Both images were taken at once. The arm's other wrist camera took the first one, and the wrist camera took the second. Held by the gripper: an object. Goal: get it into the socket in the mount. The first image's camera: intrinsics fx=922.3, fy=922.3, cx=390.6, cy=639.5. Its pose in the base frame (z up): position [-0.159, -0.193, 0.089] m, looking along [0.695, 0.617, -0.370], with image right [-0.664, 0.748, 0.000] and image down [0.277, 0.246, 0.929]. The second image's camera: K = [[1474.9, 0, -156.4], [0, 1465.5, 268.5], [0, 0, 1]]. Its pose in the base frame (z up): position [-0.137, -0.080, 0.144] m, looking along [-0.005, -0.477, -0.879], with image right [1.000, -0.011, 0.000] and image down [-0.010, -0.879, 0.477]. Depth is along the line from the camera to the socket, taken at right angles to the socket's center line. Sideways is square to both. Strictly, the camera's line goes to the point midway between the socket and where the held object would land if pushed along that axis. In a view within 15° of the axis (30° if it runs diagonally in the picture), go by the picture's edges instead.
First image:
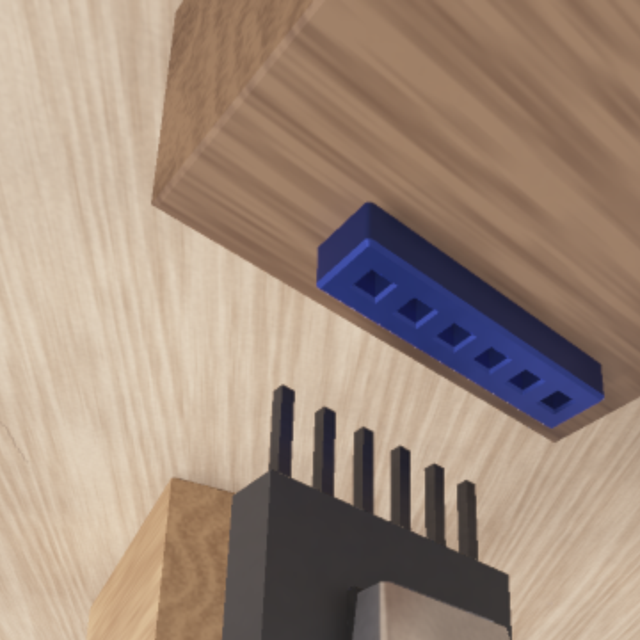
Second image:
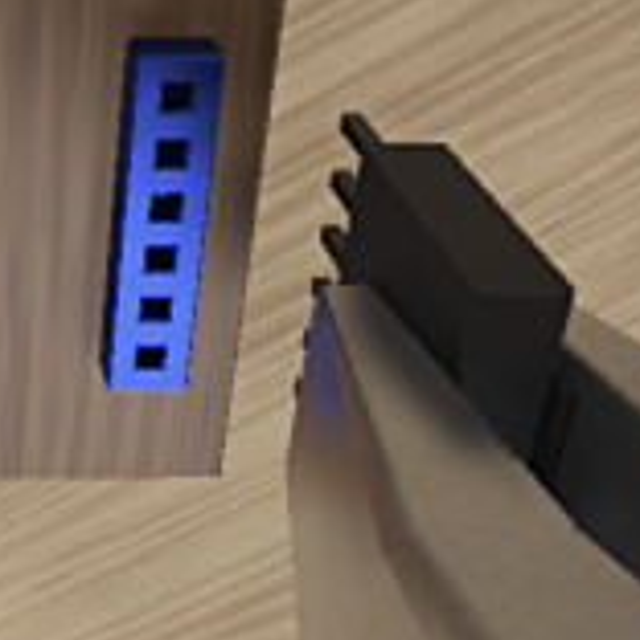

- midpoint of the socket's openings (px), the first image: (472, 349)
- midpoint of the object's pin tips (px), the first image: (382, 441)
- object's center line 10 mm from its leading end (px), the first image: (382, 525)
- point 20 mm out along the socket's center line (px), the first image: (480, 532)
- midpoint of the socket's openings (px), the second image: (163, 234)
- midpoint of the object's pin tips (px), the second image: (325, 259)
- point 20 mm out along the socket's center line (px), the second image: (214, 355)
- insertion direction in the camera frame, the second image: [0.00, -0.48, 0.88]
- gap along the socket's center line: 4.2 mm
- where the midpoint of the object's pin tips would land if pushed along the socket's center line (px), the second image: (311, 236)
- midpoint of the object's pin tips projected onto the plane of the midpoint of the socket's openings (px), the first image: (382, 408)

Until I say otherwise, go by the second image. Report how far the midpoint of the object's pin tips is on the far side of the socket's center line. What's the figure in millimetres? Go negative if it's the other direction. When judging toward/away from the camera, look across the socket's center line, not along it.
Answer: 6.7

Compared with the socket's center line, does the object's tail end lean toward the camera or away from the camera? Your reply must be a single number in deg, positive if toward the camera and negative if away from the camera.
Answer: 0

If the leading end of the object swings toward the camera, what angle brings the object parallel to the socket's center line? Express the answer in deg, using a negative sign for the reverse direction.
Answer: 0

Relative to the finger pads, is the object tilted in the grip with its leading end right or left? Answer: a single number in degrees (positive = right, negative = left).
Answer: 0

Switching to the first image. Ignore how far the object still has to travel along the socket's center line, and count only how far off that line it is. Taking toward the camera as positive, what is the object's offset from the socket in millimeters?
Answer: -9.0 mm

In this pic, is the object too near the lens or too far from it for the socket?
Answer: Too far
